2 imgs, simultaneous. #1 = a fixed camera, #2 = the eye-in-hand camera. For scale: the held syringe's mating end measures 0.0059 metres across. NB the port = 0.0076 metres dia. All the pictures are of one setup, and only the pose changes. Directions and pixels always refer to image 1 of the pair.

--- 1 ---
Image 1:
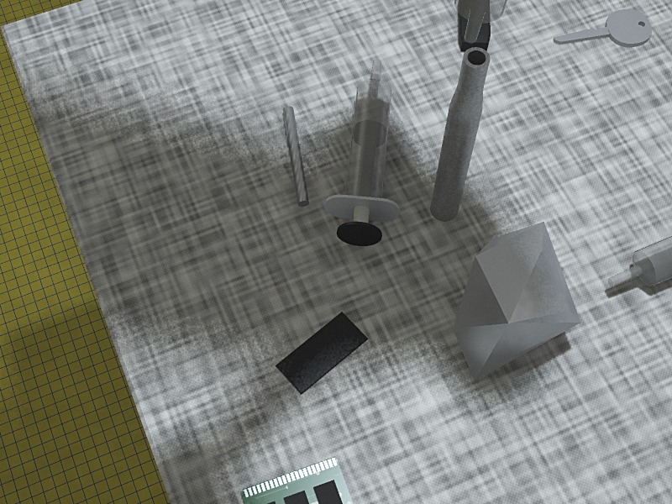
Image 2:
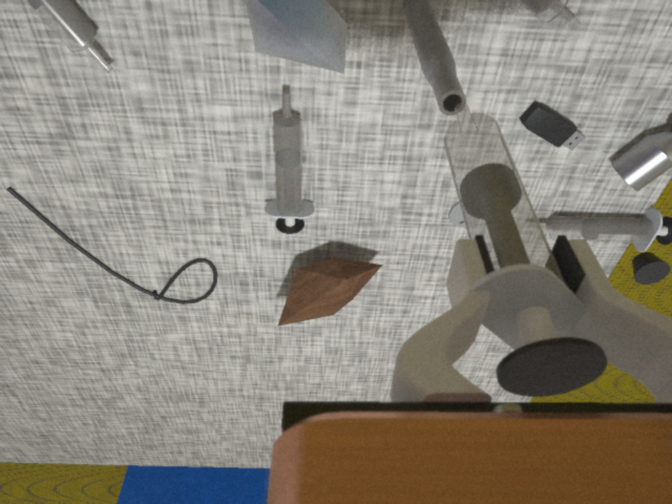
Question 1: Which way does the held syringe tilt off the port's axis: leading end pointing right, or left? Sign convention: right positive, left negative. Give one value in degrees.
-2.4

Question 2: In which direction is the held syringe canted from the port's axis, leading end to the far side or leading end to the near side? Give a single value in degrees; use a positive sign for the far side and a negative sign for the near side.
-1.9

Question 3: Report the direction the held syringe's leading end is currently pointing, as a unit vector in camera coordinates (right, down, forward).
[-0.05, 0.48, 0.88]

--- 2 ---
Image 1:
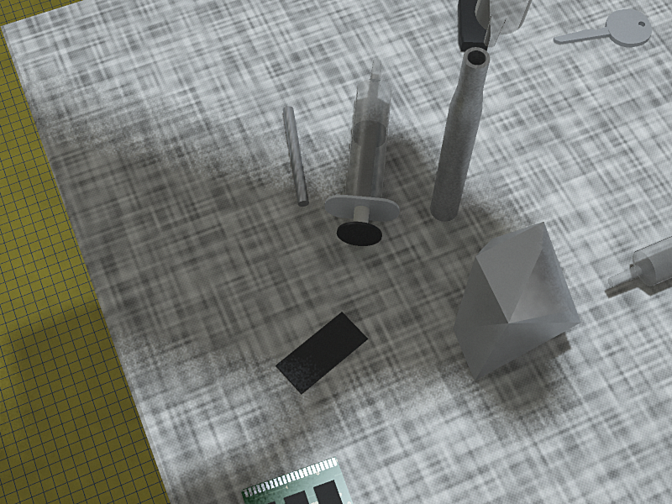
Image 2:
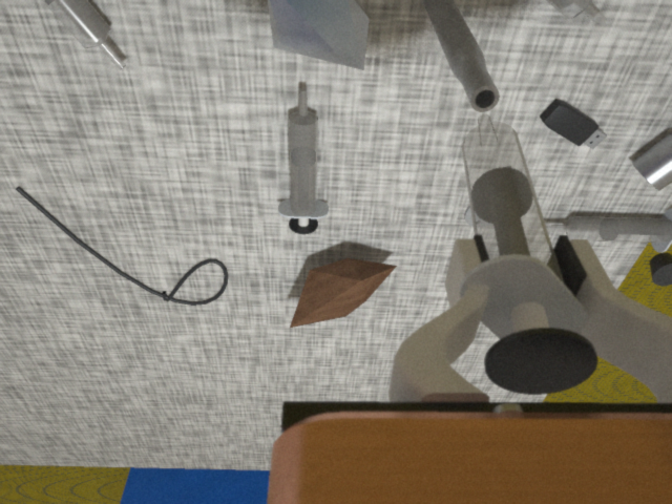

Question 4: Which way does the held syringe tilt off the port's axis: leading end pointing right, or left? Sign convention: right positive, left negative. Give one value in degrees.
-3.9

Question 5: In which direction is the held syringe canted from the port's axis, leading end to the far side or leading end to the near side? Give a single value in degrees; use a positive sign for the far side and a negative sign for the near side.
5.1

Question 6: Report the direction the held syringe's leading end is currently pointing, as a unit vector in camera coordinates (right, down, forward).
[-0.05, 0.37, 0.93]

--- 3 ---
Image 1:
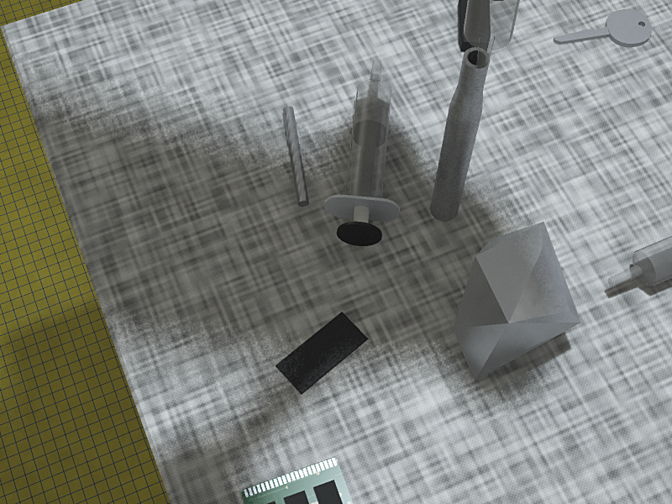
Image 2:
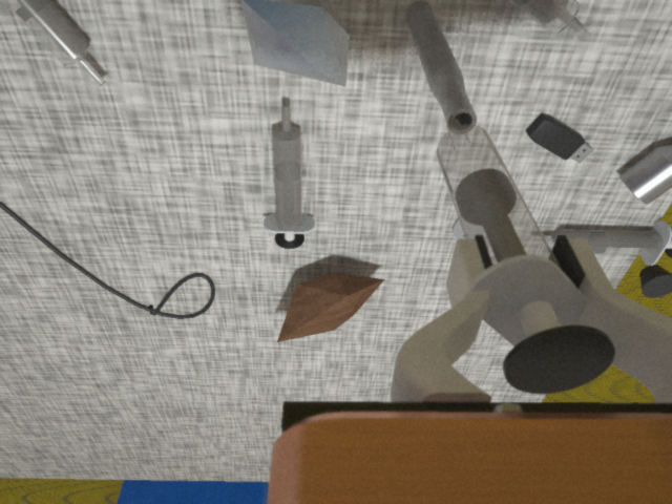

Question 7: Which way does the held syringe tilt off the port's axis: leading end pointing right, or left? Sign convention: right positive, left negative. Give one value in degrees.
1.8

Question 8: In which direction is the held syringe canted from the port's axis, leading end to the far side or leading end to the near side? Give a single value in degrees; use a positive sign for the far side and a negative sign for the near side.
-0.1

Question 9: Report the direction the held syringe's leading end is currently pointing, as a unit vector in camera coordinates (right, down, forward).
[0.02, 0.47, 0.88]
